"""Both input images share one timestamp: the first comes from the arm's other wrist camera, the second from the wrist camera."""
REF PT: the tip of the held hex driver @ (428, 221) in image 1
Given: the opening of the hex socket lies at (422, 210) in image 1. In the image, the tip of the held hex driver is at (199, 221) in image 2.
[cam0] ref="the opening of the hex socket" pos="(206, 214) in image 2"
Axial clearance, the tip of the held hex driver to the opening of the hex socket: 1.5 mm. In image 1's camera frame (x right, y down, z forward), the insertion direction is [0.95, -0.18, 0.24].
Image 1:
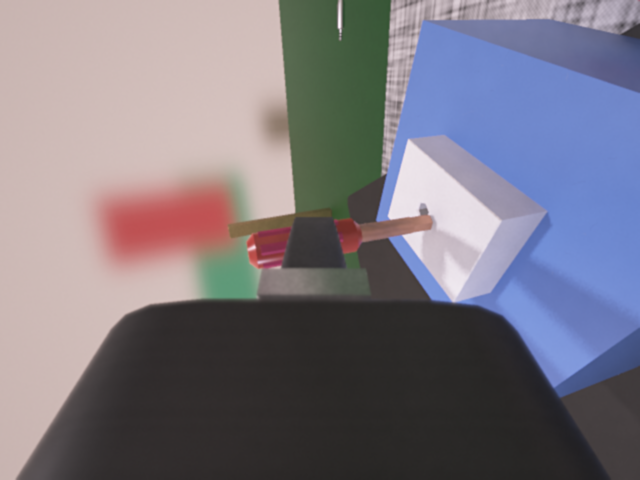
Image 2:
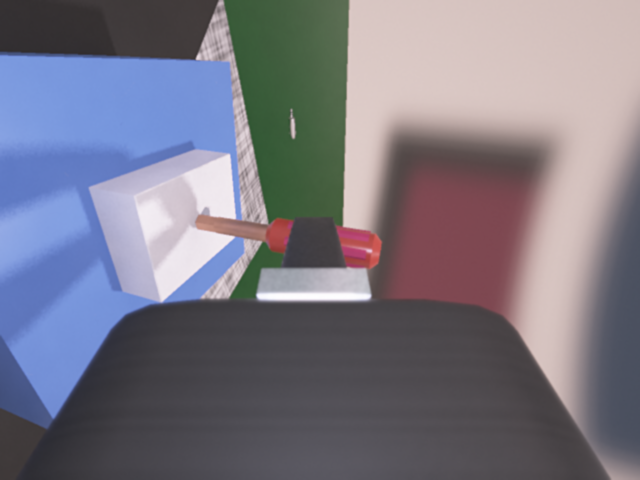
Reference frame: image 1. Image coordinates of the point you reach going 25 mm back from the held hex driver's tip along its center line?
(380, 230)

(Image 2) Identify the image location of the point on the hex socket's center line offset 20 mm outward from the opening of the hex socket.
(242, 221)

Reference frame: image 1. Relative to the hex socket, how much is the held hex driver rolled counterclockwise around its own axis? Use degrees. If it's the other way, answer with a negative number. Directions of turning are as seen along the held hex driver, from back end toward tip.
7.3

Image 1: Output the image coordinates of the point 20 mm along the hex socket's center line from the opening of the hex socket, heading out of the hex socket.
(385, 217)

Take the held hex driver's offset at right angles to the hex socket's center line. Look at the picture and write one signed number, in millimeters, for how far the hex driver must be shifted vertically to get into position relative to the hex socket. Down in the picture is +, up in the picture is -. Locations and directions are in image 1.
-6 mm

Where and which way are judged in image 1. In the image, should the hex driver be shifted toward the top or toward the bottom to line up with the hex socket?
Toward the top

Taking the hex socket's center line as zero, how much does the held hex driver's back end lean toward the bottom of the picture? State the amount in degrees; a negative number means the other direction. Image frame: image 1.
-1.1

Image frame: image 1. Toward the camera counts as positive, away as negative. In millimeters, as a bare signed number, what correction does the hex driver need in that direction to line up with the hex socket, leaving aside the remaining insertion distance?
-6

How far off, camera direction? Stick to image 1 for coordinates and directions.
6 mm too close to the camera.

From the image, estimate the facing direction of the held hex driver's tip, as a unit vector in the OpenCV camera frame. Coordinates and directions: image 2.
[-0.96, -0.16, 0.22]

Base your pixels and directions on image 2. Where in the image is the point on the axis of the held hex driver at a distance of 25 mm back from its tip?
(247, 230)

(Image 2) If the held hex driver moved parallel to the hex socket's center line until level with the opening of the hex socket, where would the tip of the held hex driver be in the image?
(196, 221)

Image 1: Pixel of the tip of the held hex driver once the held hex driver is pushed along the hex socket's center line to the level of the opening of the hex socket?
(431, 221)

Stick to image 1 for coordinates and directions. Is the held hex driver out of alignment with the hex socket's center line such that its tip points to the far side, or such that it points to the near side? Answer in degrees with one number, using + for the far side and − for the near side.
-1.7

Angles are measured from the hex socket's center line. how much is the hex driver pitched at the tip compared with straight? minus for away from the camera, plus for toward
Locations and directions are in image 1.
+1.7°

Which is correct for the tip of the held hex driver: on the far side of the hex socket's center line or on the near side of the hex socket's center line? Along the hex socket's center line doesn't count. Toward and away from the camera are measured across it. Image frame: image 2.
near side

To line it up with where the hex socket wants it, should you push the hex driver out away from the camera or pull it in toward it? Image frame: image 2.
Push out
